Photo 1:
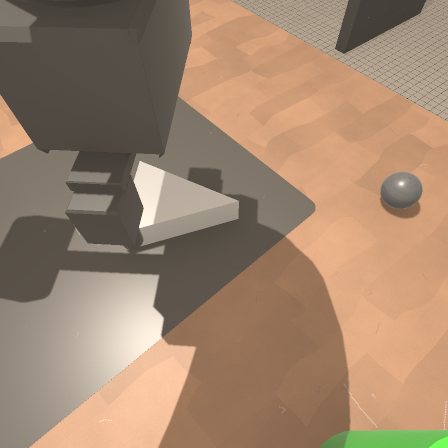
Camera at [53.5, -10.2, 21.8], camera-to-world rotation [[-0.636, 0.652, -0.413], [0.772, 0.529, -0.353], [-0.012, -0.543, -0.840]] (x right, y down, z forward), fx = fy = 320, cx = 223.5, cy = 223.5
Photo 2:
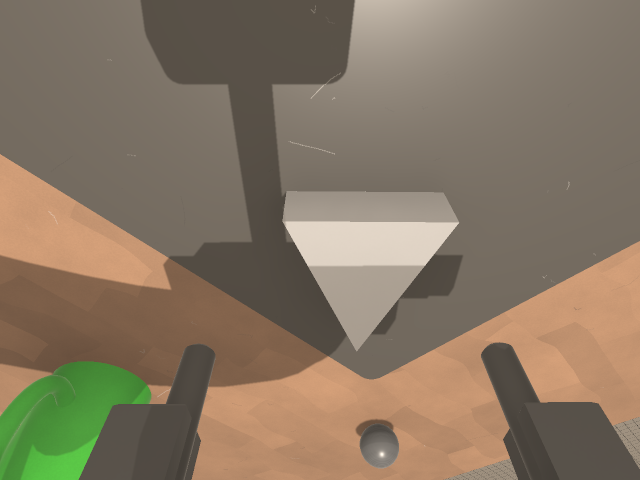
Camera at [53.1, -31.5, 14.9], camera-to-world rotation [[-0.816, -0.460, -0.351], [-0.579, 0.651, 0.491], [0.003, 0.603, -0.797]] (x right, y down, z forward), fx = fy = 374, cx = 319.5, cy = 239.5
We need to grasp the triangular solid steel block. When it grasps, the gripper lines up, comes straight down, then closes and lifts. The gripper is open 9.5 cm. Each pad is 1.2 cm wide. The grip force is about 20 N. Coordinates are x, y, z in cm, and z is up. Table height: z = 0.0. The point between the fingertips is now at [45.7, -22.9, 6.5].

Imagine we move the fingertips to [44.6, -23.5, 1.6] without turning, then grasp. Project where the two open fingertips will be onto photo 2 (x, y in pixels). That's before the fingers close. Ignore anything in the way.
[266, 264] and [469, 263]

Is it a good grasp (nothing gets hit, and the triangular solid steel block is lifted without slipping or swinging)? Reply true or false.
true

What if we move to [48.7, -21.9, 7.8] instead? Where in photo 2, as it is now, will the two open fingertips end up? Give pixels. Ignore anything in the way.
[108, 365] and [405, 364]

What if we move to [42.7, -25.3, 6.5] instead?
[324, 346] and [591, 345]

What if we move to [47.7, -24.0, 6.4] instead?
[175, 309] and [463, 308]
